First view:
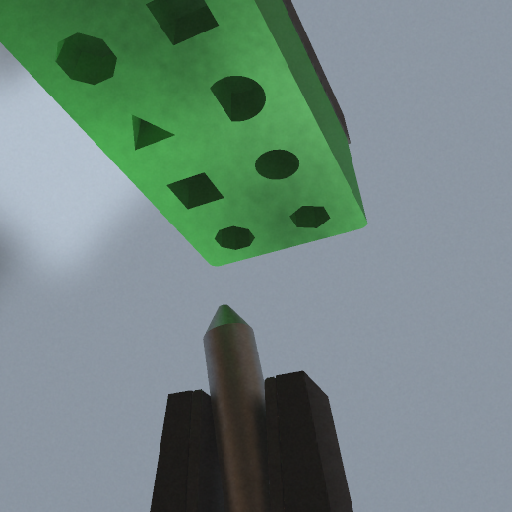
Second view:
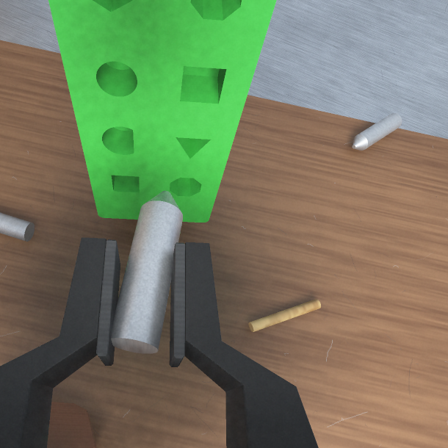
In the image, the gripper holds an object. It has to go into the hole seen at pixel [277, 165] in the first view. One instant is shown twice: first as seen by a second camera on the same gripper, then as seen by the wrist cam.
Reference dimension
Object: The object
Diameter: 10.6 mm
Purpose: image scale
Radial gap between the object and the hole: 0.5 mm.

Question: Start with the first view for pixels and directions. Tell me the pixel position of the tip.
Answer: [223, 307]

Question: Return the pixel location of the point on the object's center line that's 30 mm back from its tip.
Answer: [250, 468]

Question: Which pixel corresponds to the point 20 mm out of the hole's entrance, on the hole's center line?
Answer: [283, 228]

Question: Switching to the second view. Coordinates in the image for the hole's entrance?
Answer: [116, 80]

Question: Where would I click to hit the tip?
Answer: [166, 193]

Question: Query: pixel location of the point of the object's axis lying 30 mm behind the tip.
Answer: [142, 302]

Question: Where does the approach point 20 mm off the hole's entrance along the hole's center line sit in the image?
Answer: [111, 135]

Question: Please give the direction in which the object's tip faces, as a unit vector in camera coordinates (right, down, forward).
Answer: [0.16, -0.89, 0.42]

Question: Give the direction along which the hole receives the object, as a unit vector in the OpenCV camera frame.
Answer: [0.01, -0.93, 0.36]

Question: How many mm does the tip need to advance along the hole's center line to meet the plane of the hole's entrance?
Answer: 36.7 mm

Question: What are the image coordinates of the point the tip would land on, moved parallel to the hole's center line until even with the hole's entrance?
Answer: [169, 85]

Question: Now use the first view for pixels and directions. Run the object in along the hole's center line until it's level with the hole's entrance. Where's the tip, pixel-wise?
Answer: [225, 179]

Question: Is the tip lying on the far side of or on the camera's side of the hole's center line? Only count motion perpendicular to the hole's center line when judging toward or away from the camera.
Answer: far side

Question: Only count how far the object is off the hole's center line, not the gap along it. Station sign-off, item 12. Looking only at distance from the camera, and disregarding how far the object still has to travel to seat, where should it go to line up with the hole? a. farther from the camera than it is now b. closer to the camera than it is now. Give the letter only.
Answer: b

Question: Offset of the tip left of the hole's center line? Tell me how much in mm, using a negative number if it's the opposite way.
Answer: 14.0

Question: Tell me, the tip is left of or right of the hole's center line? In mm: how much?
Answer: left, 14.0 mm

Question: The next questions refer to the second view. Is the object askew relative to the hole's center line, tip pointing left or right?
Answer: right

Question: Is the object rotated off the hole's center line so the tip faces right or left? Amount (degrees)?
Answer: right, 9°
